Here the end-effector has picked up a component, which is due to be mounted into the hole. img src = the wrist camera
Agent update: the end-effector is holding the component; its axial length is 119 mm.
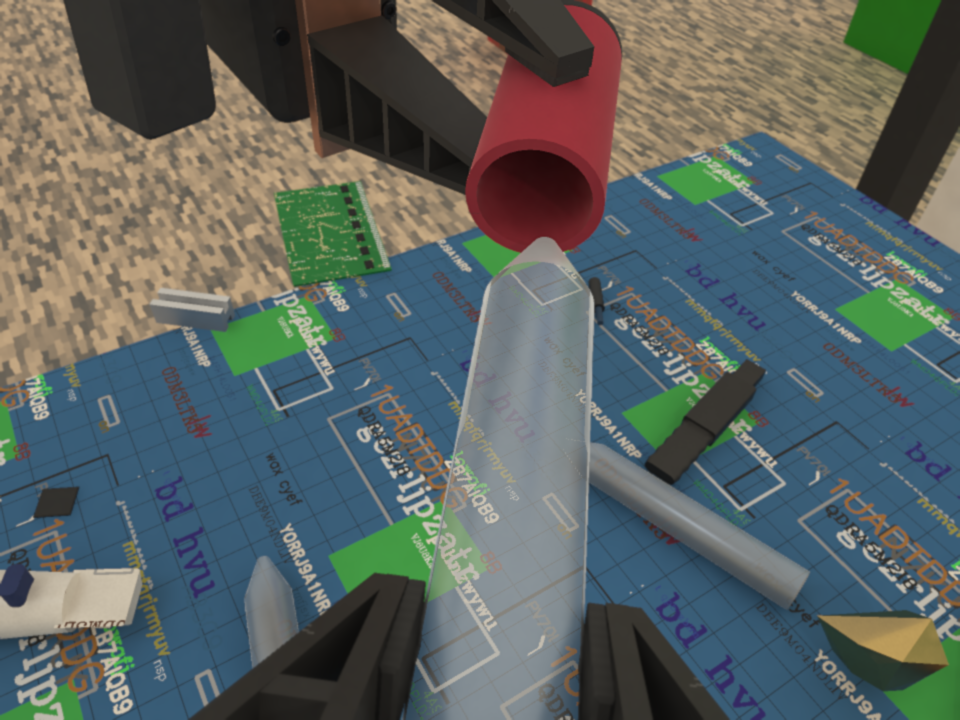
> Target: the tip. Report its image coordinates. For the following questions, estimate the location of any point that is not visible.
(544, 247)
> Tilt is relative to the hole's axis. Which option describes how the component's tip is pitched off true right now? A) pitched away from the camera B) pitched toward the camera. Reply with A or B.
A
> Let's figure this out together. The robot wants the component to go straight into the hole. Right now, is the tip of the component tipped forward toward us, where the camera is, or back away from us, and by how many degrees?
Back away from us, 4 degrees.
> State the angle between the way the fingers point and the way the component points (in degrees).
30 deg
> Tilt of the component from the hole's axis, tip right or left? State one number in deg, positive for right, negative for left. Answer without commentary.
-3
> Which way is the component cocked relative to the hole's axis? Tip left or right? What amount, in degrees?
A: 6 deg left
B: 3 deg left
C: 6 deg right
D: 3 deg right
B
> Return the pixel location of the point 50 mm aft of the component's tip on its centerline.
(520, 461)
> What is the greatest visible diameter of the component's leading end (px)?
25 px
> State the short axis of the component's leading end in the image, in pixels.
21 px
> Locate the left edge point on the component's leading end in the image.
(532, 245)
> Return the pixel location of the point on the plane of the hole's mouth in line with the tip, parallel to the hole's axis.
(550, 218)
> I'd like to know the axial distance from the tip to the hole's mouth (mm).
8.7 mm
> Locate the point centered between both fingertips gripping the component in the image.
(502, 623)
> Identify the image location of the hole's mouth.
(534, 200)
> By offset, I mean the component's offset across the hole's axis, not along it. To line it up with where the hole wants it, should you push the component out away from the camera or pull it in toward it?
Pull in
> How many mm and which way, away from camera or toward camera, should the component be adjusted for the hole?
3.3 mm toward the camera.
